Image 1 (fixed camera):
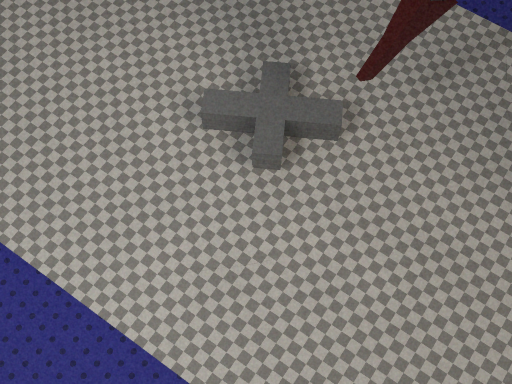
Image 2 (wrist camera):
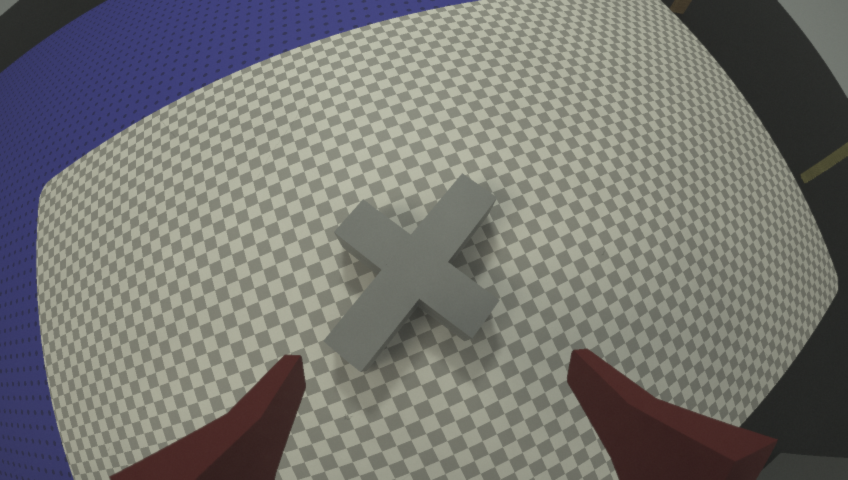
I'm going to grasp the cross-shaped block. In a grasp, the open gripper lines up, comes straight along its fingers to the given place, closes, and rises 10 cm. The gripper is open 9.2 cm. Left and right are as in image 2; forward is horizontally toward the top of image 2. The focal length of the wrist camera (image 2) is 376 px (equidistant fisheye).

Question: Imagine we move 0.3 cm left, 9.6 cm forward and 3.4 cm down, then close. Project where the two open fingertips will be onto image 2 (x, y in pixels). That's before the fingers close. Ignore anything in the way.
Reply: [332, 167] and [516, 168]

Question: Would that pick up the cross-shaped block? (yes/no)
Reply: no

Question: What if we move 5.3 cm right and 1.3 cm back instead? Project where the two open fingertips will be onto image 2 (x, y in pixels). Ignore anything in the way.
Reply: [461, 412] and [683, 381]
